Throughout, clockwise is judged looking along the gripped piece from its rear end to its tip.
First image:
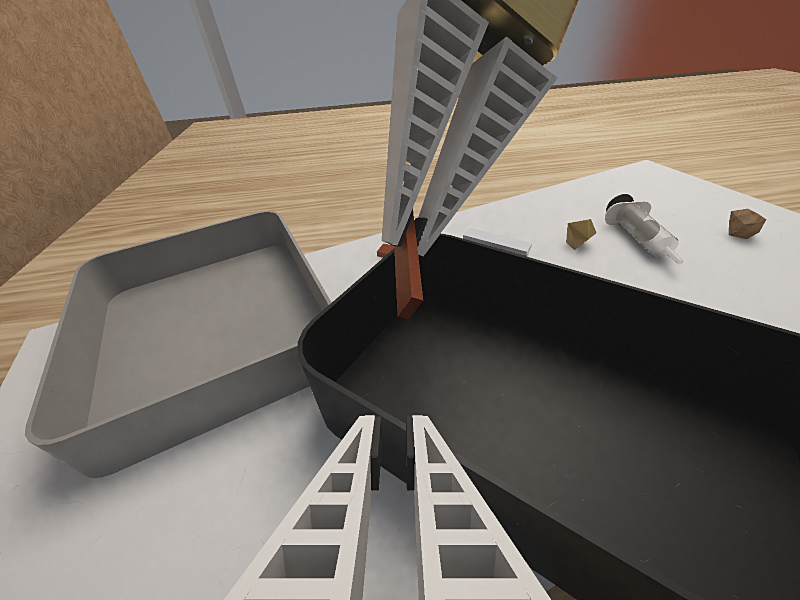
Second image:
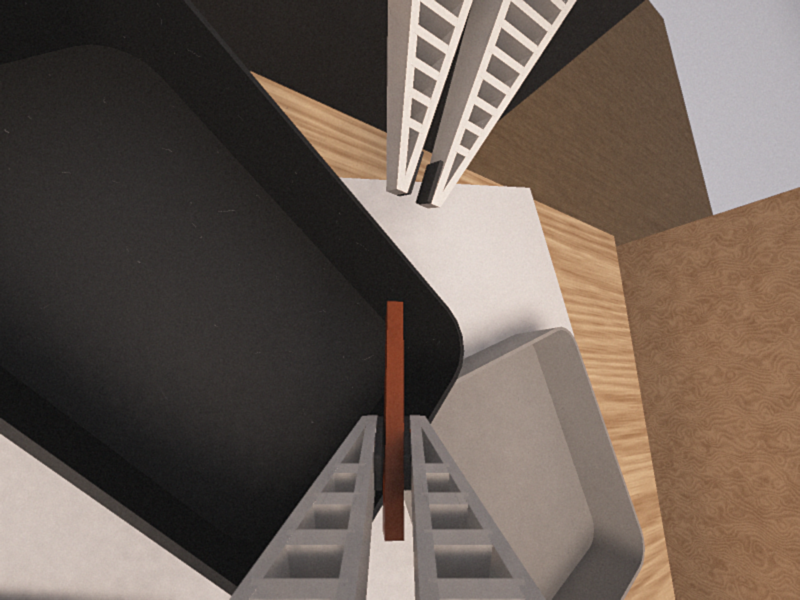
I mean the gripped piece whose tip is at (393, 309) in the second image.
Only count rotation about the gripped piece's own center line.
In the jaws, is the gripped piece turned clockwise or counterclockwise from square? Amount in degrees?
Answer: clockwise, 4.9°
